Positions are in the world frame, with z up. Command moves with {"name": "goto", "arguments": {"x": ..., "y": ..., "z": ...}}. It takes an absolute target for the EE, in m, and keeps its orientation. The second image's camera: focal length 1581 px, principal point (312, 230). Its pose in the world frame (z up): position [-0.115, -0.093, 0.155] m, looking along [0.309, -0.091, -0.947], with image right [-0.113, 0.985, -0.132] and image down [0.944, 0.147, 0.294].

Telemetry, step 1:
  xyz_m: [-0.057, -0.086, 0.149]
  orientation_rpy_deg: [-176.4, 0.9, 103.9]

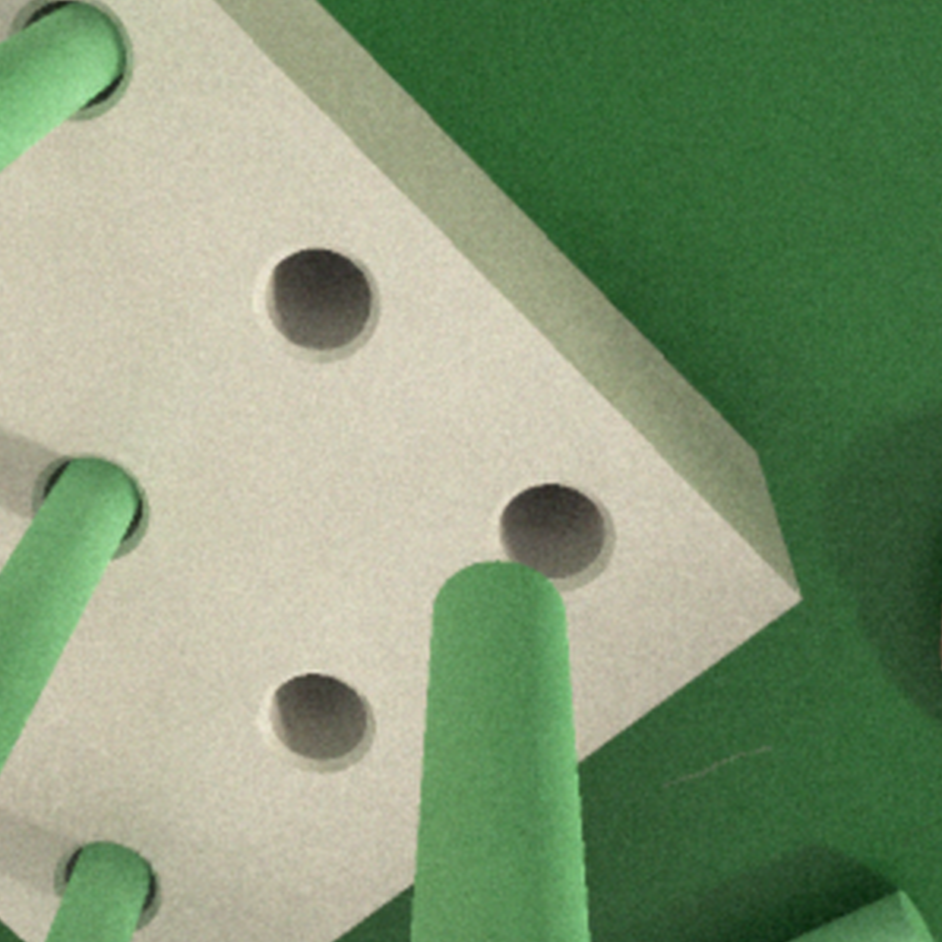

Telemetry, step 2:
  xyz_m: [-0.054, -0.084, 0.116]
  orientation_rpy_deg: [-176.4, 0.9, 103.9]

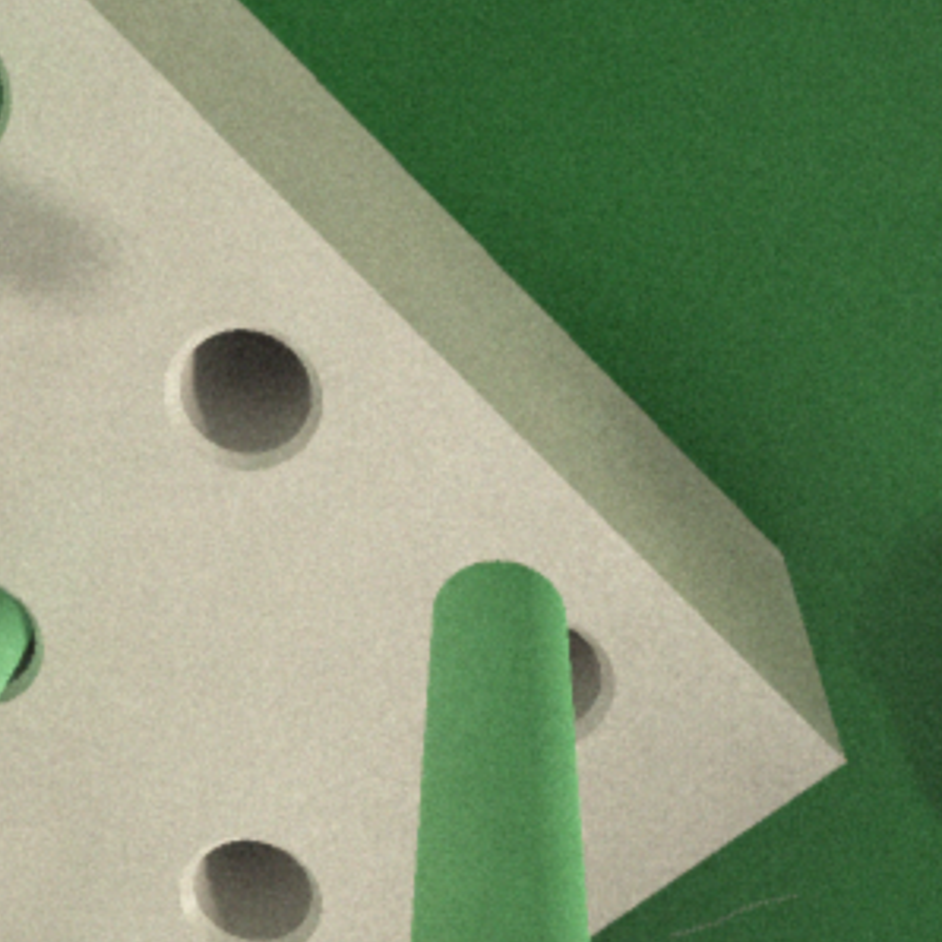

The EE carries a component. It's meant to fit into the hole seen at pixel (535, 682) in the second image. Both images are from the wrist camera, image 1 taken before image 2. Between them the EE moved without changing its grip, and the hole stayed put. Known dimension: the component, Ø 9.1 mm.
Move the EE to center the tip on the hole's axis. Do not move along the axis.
{"name": "goto", "arguments": {"x": -0.035, "y": -0.078, "z": 0.116}}
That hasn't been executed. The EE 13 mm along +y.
{"name": "goto", "arguments": {"x": -0.054, "y": -0.071, "z": 0.116}}
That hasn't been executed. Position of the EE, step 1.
[-0.057, -0.086, 0.149]
